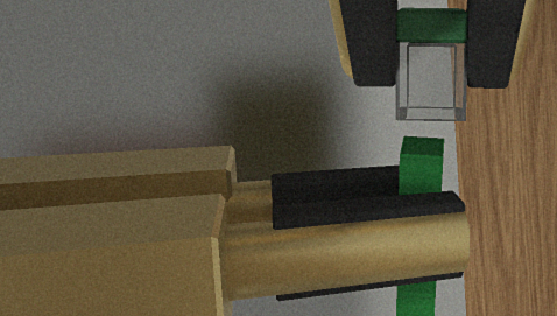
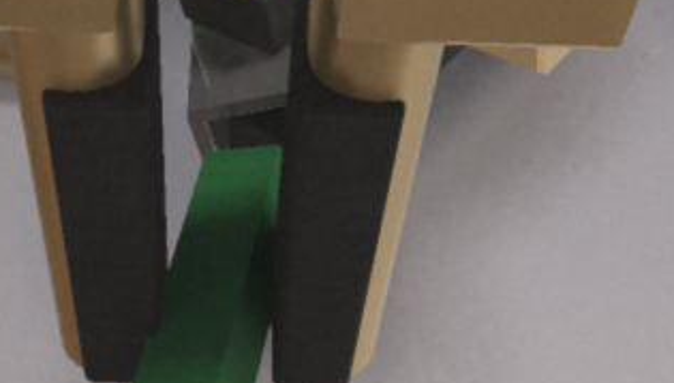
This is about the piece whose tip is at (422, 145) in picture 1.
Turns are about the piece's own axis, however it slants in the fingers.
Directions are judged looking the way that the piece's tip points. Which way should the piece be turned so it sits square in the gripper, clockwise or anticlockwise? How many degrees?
clockwise, 19°
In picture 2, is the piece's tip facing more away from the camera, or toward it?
away
